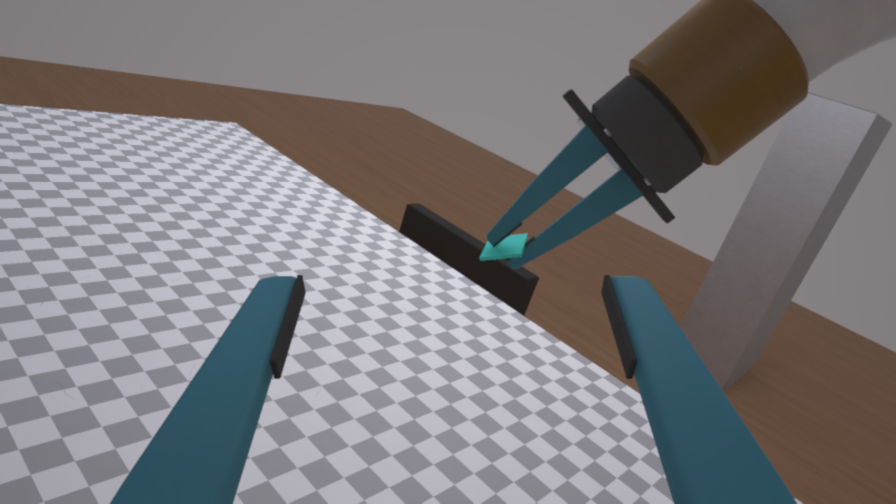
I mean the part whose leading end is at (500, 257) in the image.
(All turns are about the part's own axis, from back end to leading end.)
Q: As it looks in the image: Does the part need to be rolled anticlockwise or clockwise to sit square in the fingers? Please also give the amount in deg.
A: 31 deg anticlockwise

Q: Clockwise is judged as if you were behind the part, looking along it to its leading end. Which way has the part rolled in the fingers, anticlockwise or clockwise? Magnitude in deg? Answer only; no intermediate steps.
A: 31 deg anticlockwise

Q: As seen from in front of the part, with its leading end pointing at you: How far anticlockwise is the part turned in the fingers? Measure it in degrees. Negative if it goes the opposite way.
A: -31

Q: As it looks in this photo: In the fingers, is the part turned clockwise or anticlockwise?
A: clockwise
